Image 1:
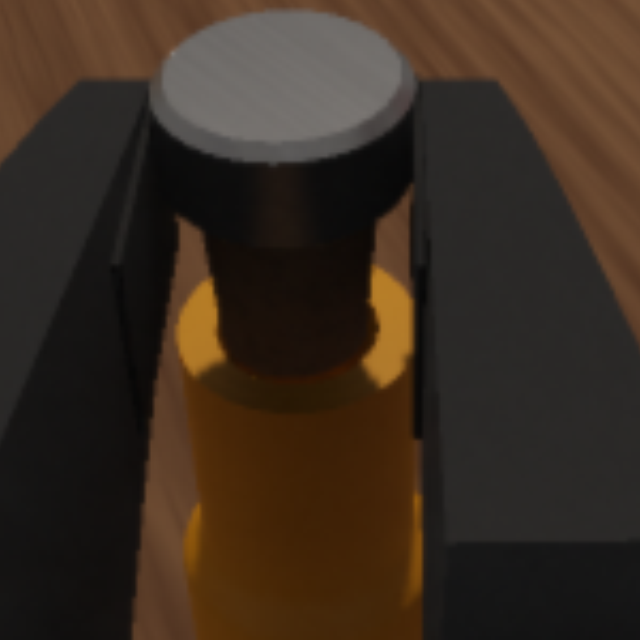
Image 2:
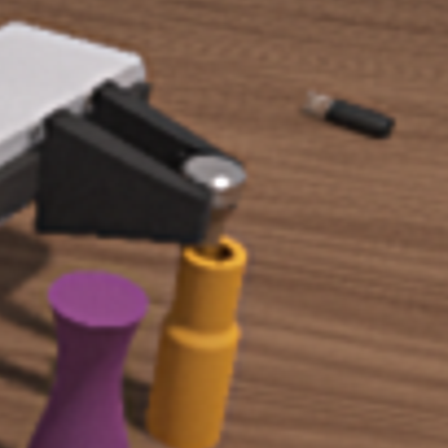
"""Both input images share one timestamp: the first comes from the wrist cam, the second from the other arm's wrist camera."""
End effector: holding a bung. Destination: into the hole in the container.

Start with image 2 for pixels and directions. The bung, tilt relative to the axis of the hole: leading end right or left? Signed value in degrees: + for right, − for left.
0

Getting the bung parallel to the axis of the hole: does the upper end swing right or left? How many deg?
0 degrees

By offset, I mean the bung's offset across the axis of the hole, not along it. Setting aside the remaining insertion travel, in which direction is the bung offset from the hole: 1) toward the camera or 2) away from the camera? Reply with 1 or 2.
2

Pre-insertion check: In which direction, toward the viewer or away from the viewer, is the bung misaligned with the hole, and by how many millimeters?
Away from the viewer, 1.2 mm

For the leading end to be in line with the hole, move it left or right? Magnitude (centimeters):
Right, 0.38 cm

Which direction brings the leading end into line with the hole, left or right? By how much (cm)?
Right, 0.38 cm
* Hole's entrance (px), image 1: (297, 326)
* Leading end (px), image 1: (294, 326)
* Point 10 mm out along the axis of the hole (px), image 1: (292, 235)
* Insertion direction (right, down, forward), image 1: [0.00, 0.78, 0.62]
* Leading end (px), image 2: (203, 236)
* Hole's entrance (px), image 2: (213, 250)
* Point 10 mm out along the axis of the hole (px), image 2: (217, 223)
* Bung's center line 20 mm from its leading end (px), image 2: (212, 181)
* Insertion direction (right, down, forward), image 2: [-0.06, 0.91, 0.41]
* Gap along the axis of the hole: 0.37 cm
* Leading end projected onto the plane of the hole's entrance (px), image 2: (201, 246)
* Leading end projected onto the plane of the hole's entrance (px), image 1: (296, 359)

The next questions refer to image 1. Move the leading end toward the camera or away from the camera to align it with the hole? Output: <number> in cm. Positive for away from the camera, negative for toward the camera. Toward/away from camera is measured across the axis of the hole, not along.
0.40

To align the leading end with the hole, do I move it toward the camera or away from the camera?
Away
